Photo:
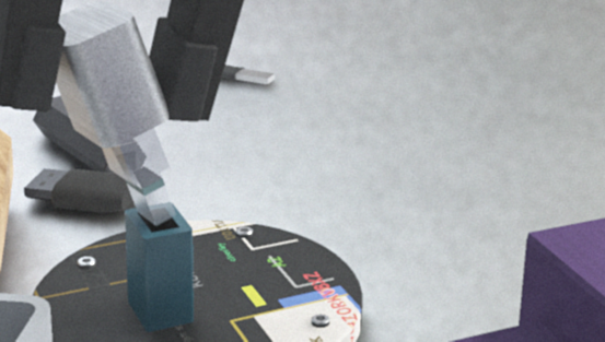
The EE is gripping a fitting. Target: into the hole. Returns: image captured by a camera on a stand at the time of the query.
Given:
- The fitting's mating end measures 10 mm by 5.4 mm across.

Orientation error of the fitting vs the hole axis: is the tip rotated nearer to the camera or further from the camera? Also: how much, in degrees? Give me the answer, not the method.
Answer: Further, 2°
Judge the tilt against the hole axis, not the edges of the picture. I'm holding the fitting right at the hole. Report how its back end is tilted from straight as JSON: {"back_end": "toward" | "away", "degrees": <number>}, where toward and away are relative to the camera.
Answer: {"back_end": "toward", "degrees": 2}
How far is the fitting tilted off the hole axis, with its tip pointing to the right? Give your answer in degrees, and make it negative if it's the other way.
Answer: 17
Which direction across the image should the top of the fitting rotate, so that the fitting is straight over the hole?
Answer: Right
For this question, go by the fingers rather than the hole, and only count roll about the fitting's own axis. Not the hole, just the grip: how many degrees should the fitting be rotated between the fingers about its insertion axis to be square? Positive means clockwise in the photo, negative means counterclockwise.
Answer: 6°
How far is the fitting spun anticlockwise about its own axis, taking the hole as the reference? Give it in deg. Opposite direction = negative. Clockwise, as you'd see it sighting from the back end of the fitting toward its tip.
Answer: 8
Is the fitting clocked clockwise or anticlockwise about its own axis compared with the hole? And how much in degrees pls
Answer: Anticlockwise, 8°
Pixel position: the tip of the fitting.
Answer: (157, 214)
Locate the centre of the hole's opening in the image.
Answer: (158, 219)
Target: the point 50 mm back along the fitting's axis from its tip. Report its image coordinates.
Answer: (84, 25)
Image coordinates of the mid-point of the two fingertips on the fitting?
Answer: (98, 99)
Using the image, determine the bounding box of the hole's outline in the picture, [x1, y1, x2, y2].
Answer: [137, 207, 180, 232]
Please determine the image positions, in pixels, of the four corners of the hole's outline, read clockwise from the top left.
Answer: (137, 212), (164, 207), (180, 227), (151, 232)
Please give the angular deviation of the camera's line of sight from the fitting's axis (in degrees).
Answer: 63°
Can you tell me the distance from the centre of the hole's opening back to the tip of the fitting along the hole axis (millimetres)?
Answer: 1.3 mm
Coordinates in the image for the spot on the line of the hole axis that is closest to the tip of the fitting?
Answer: (158, 214)
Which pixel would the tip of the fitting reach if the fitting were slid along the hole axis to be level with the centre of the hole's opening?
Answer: (157, 219)
